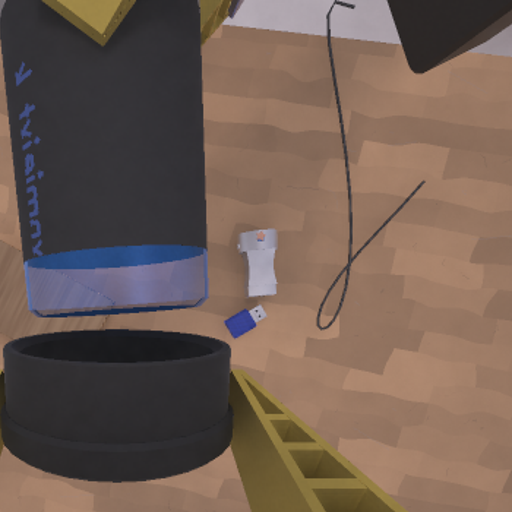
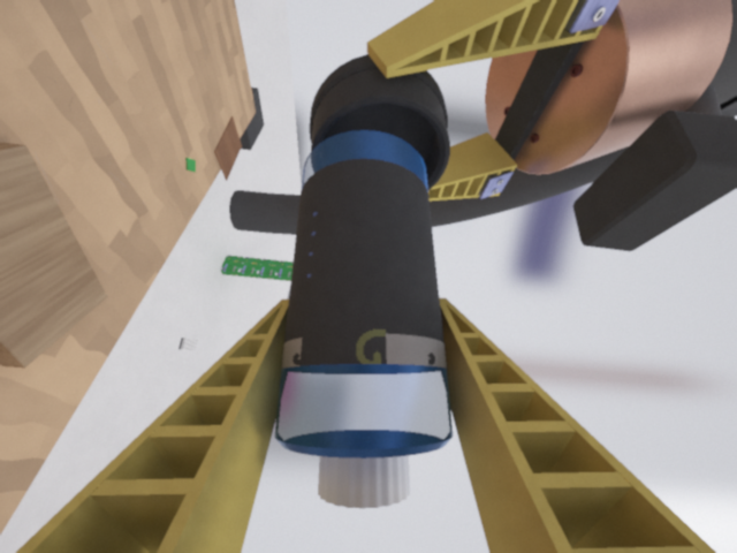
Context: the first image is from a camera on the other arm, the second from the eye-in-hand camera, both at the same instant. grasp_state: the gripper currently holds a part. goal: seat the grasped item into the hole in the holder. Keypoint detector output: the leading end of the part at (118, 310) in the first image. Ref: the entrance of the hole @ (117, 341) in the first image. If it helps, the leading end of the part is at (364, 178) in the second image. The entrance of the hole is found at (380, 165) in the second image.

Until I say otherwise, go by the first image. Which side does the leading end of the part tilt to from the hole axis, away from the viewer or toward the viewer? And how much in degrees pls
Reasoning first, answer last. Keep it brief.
If it were straight, the part would be seen about 86° from end-on
It's seen about 88° from end-on
Its tail end leans 88 - 86 = 2° away from the viewer, so its leading end points toward the viewer
Answer: 2° toward

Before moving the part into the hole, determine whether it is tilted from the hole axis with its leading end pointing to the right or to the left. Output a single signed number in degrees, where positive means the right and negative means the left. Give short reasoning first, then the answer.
Leading end at (118, 310)
50 mm back along its center line: (106, 122)
If it were straight, that would be at (119, 119)
The difference has a component of 12.9 px to the left
At about 3.78 px/mm, that's 12.9 / 3.78 = 3.4 mm
Its tail end leans asin(3.4 / 50) = 4° that way, so its leading end points to the right
Answer: 4

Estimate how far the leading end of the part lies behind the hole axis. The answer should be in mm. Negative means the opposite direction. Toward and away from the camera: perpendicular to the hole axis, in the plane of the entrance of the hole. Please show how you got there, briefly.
The first image: leading end at (118, 310), hole at (117, 341)
The second image: leading end at (364, 178), hole at (380, 165)
Let g be the gap along the axis, d the offset away from the first image's camera, and s the offset to the right in the first image
s ≈ 0.5 mm
In the first image it looks 8.9 mm out along the axis: 0.99 g + 0.15 d = 8.9
In the second image it looks -6.8 mm across the axis (right is positive): -0.99 d + 0.11 s = -6.8
Solving: g = 7.9 mm, d = 6.9 mm
Answer: 6.9
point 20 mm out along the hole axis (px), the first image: (117, 266)
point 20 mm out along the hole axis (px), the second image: (382, 201)
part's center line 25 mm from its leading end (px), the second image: (364, 230)
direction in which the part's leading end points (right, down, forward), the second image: [0.00, -0.93, 0.38]
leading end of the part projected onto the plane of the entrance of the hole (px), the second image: (364, 164)
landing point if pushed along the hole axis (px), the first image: (118, 338)
